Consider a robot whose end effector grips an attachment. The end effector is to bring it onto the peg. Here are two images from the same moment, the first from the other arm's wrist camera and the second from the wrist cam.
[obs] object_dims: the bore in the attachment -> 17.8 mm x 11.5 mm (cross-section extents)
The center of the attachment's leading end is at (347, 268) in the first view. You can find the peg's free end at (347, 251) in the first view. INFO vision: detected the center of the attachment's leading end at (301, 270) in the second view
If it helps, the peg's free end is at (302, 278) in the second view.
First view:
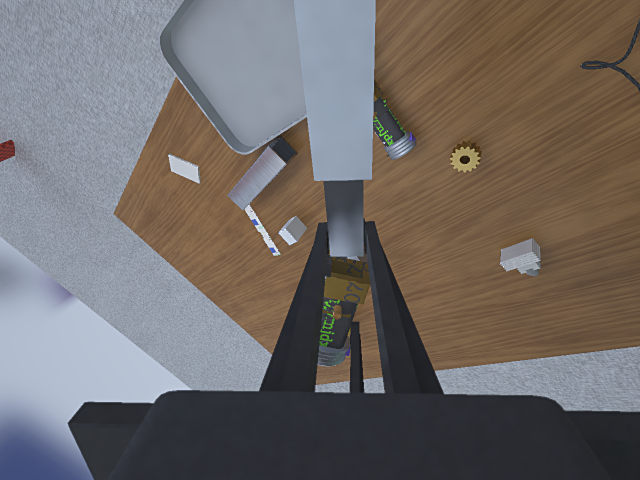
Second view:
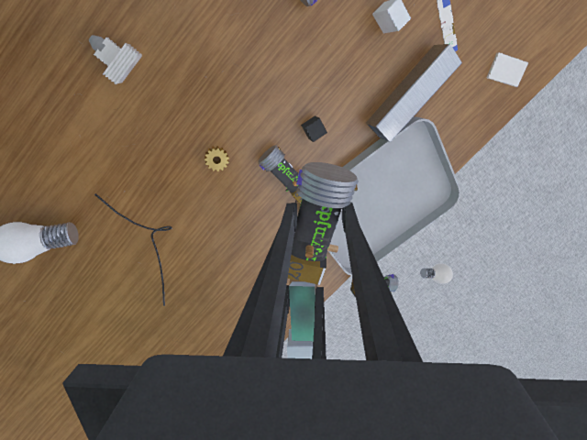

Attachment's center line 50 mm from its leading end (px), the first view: (329, 329)
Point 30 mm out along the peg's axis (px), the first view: (348, 285)
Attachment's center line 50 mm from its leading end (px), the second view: (320, 208)
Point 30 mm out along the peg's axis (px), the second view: (301, 240)
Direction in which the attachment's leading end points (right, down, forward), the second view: [-0.20, 0.80, 0.56]
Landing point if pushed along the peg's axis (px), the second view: (302, 282)
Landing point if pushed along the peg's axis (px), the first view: (346, 257)
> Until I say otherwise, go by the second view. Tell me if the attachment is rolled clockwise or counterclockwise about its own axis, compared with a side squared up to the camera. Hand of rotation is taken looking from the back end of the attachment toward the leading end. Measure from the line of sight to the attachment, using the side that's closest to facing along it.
Counterclockwise
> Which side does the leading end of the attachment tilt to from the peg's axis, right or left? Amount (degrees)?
Left, 13°
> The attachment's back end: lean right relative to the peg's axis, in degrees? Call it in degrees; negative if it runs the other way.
13
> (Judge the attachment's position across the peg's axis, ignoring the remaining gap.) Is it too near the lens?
Yes
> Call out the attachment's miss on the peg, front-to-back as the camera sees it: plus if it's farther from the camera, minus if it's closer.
-4.3 mm
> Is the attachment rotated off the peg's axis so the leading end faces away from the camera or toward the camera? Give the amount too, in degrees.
Away, 12°
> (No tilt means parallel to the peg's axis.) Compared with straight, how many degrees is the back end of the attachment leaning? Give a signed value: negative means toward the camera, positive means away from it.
-12°
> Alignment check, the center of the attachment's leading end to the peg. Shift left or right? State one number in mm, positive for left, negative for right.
-0.2
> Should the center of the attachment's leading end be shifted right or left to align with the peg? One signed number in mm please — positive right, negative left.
0.2
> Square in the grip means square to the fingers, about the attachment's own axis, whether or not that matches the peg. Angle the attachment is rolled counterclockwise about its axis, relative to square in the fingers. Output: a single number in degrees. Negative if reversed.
-1
